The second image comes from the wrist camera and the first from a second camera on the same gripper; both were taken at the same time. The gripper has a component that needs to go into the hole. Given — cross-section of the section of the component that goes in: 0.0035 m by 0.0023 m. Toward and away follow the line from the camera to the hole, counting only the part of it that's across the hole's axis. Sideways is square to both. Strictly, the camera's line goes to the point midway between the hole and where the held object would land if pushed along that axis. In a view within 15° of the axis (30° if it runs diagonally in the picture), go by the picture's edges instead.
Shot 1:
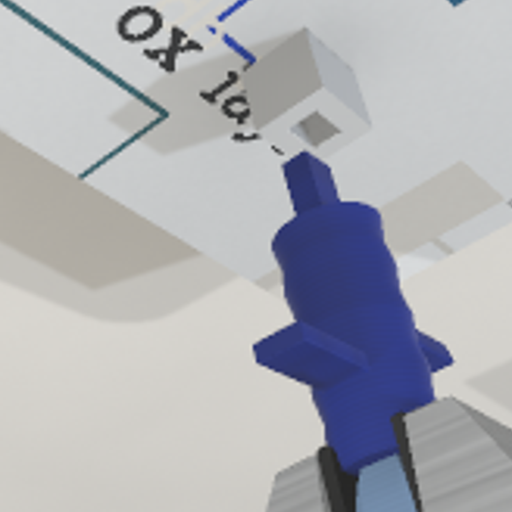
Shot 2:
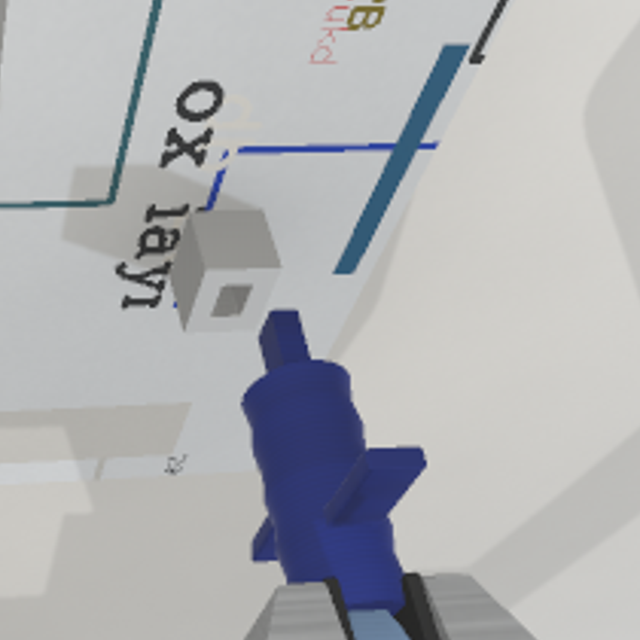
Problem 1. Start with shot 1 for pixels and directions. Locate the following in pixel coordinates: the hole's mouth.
(314, 130)
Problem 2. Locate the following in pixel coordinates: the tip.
(305, 164)
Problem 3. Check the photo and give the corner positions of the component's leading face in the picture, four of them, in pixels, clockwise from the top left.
(281, 164), (305, 148), (329, 164), (305, 179)
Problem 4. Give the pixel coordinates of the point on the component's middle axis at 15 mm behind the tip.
(351, 320)
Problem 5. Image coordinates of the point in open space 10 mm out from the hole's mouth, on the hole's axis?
(341, 219)
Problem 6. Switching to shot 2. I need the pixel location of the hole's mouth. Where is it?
(231, 301)
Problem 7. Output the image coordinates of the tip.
(277, 322)
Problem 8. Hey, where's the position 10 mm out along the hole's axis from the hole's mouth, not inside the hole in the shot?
(257, 389)
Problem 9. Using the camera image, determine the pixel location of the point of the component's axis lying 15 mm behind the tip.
(317, 477)
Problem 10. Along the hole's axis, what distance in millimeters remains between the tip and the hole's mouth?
7.4 mm
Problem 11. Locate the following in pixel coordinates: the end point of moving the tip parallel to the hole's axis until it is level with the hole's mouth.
(256, 256)
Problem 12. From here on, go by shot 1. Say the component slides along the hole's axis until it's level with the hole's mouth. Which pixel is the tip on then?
(285, 97)
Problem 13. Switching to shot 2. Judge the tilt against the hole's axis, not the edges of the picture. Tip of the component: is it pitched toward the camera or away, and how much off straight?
Toward, 2°
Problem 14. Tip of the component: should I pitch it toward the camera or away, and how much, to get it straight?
Away, 2°
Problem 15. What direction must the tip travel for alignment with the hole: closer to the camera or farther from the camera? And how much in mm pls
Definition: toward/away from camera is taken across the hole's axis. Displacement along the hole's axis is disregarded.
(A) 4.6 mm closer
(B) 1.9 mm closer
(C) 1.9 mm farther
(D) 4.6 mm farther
D
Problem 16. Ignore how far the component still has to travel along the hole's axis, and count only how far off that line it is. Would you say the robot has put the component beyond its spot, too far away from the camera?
No
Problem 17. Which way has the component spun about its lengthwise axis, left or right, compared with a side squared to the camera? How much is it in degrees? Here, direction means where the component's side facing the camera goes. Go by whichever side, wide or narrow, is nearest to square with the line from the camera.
Unclear from this view: probably between 22 deg right and 51 deg right. I'd look again from closer, or from another side.
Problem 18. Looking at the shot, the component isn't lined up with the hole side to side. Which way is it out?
Right
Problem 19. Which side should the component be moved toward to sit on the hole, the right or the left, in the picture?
left
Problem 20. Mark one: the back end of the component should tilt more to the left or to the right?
right
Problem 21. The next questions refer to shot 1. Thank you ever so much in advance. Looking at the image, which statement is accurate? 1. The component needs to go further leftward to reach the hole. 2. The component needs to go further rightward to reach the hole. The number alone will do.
2
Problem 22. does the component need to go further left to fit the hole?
no
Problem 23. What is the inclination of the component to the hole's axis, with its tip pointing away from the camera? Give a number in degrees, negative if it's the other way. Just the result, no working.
-3
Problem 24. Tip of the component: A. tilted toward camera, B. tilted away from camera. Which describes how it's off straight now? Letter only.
A
